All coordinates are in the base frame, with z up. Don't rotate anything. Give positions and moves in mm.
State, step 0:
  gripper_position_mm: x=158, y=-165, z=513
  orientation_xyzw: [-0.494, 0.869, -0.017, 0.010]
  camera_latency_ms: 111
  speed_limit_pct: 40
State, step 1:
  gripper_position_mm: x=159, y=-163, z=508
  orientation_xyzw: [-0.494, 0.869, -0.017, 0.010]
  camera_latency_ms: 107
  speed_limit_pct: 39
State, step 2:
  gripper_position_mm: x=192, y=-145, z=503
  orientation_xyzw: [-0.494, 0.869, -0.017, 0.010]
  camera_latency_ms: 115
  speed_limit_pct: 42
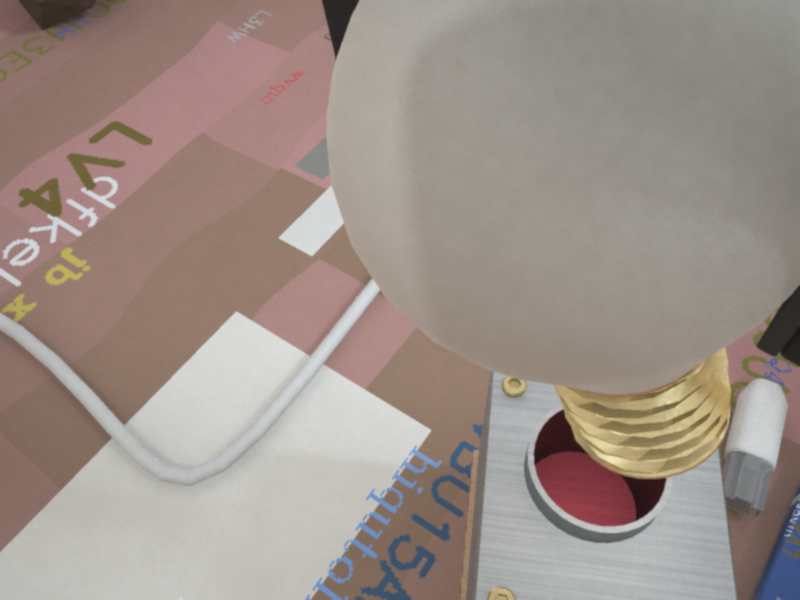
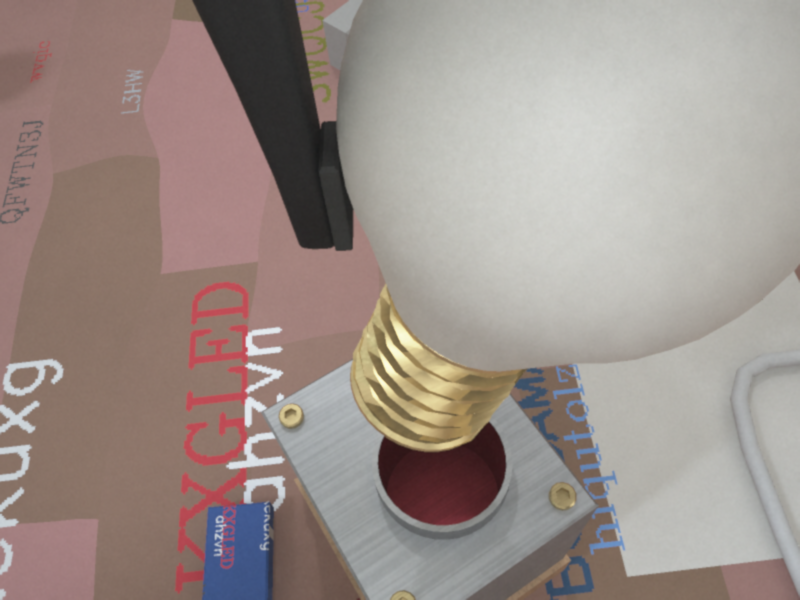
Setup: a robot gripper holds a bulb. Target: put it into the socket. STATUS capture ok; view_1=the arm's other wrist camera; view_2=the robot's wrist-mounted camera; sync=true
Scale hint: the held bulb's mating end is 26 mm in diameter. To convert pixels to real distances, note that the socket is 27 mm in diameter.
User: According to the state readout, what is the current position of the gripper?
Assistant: x=192, y=-145, z=503
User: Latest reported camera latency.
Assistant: 115 ms
